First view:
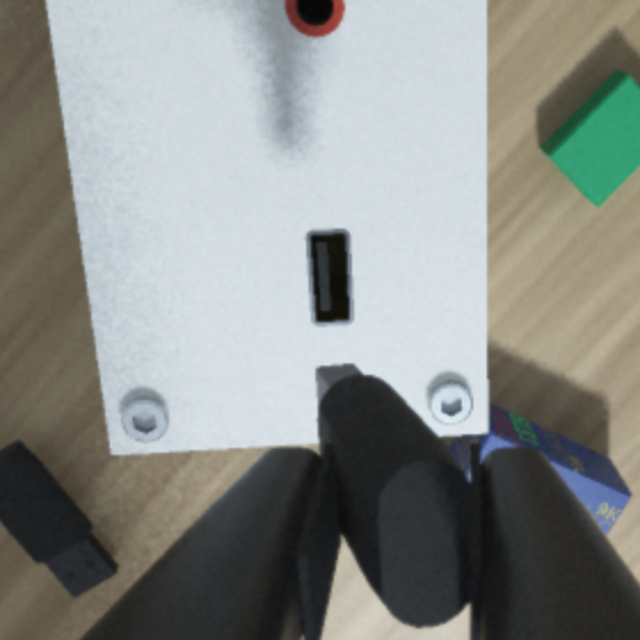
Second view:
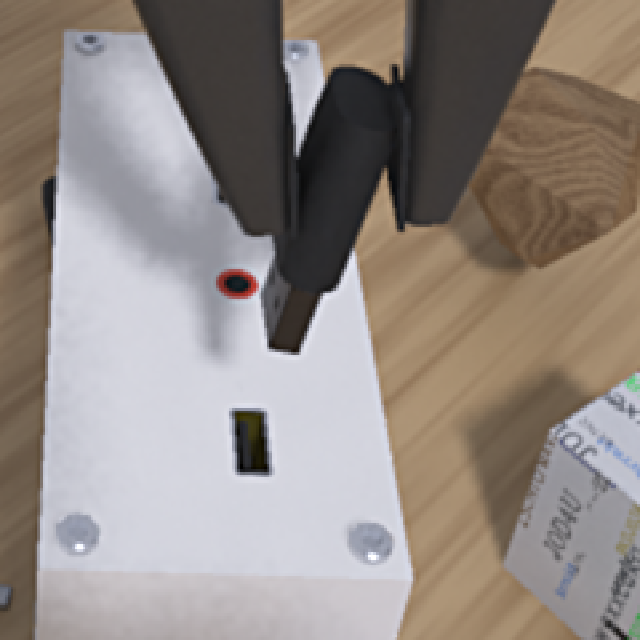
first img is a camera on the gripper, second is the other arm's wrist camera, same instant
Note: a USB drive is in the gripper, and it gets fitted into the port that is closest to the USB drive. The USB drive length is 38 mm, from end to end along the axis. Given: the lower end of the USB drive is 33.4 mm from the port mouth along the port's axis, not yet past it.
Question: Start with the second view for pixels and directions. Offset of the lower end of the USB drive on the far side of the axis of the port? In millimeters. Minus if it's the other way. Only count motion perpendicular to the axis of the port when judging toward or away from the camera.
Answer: -6.9
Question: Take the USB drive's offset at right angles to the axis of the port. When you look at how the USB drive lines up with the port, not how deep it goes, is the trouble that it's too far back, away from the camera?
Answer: No
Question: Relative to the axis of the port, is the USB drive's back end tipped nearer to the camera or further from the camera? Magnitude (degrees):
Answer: further, 7°
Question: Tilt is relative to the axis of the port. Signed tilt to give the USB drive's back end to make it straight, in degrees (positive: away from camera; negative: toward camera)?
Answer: -7°
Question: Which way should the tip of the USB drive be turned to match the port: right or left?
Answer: Right
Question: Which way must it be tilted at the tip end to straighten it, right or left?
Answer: right
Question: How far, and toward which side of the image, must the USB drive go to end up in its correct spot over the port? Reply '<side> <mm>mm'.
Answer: left 1.3mm
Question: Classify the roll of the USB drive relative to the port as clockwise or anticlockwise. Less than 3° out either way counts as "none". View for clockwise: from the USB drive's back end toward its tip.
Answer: none
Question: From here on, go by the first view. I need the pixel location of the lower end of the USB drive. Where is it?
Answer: [338, 416]
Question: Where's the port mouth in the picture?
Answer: [330, 278]
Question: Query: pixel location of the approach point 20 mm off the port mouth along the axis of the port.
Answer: [333, 320]
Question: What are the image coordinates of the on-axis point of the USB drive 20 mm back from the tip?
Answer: [378, 473]
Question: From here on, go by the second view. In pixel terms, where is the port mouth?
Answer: [251, 441]
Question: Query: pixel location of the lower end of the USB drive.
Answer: [278, 324]
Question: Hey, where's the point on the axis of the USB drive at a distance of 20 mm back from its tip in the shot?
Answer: [321, 211]
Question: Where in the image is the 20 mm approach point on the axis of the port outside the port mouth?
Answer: [265, 353]
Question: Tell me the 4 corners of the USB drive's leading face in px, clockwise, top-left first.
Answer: [259, 293], [289, 298], [299, 356], [267, 351]
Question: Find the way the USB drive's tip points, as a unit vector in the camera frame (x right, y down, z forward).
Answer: [-0.22, 0.81, 0.55]
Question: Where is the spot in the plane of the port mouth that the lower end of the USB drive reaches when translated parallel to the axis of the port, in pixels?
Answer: [253, 478]
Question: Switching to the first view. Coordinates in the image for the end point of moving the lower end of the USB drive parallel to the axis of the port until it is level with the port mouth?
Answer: [332, 327]
